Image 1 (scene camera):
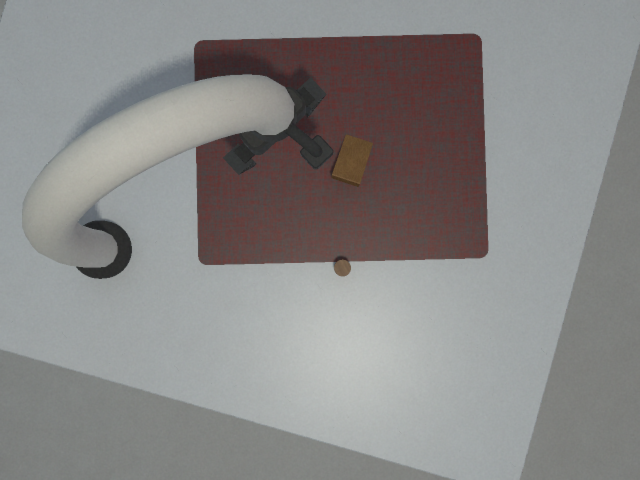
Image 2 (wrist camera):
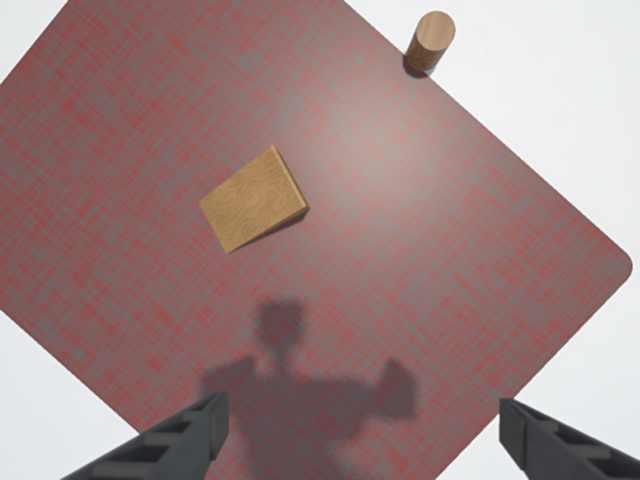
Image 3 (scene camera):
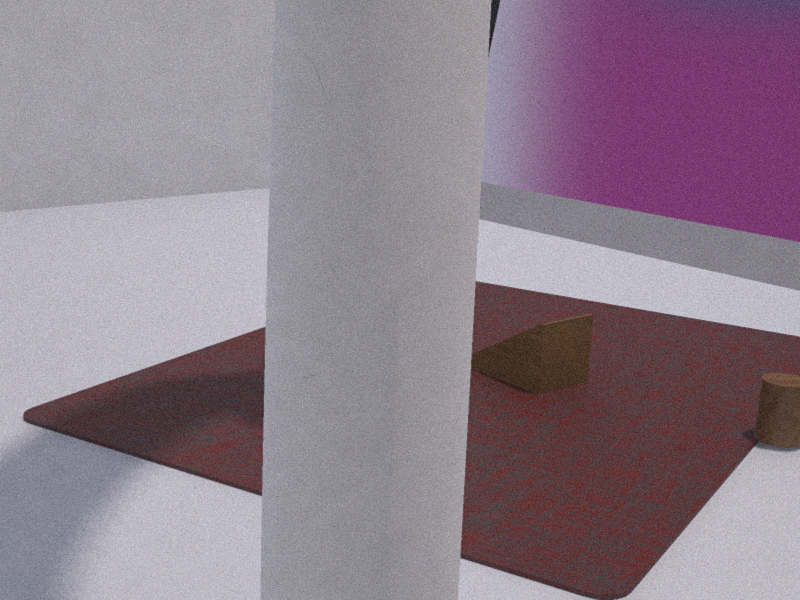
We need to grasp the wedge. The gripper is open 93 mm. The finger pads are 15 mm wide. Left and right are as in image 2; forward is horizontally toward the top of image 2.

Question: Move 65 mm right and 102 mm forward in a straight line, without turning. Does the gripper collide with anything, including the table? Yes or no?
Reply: No
